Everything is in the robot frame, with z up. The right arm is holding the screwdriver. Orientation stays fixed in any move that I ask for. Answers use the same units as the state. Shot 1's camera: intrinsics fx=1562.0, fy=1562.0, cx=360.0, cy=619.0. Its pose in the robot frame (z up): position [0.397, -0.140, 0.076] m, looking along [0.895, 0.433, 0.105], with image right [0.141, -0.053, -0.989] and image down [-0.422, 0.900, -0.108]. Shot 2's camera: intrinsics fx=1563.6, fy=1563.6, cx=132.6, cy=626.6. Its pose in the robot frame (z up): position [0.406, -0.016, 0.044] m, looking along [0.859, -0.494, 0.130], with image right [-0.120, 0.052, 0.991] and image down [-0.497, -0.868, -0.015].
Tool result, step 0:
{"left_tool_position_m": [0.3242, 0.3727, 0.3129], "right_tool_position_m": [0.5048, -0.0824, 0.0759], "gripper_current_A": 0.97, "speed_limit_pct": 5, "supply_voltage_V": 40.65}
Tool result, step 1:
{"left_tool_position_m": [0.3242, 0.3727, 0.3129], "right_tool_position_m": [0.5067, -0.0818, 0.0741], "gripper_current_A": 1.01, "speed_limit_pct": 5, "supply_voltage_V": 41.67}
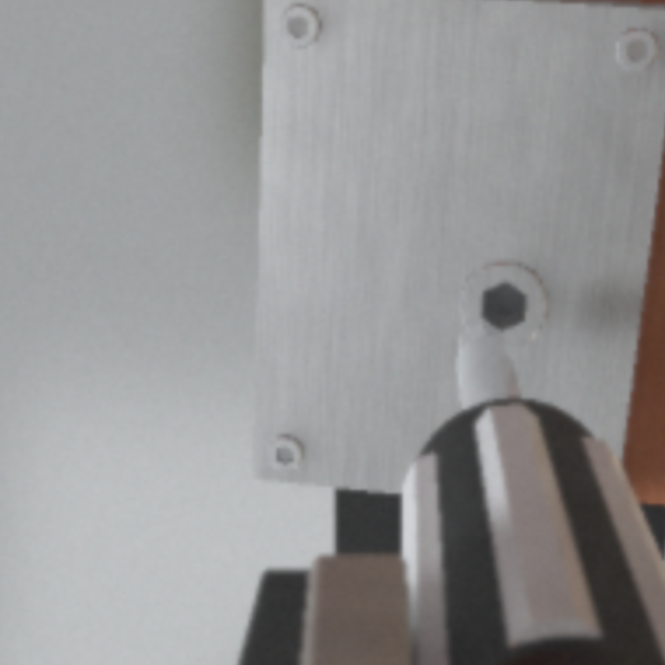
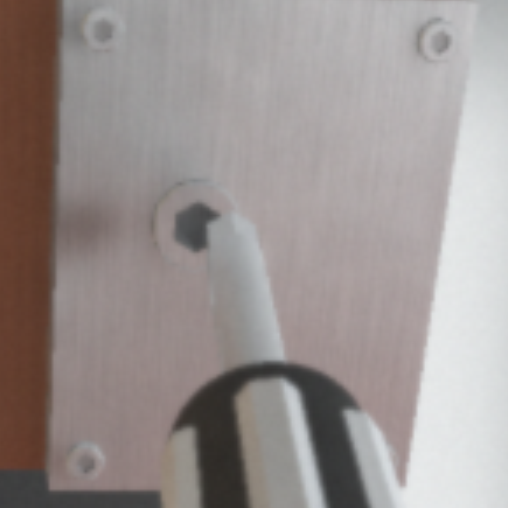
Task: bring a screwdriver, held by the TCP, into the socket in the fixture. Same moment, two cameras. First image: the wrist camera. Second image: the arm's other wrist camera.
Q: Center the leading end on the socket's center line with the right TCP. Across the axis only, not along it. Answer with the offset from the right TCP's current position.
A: [0.0000, -0.0028, -0.0022]
